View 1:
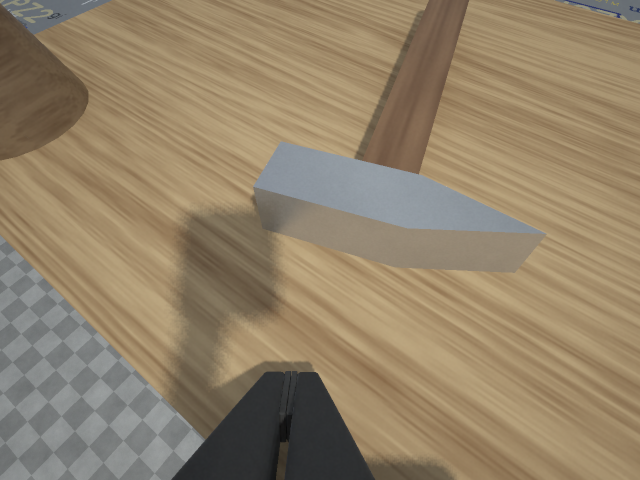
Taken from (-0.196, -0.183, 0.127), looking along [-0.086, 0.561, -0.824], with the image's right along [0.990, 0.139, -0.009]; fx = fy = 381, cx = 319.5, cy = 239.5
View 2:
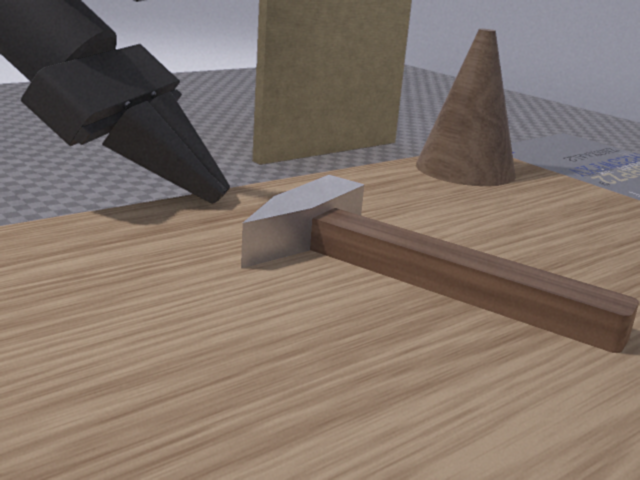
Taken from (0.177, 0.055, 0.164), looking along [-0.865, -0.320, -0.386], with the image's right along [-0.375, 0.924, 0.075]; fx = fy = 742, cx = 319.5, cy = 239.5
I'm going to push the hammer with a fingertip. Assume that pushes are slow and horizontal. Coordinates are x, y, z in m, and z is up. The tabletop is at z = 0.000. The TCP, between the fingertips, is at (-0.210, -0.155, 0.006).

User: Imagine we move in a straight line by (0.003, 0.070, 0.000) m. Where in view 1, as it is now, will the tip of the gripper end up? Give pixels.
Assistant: (329, 206)

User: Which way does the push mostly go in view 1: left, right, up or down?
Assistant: up

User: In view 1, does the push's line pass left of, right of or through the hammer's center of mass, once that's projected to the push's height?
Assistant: Left of it

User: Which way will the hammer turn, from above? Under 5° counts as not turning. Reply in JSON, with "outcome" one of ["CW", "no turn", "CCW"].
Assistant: {"outcome": "CW"}

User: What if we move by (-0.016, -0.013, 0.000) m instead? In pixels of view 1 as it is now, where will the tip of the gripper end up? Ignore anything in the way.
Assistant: (228, 423)
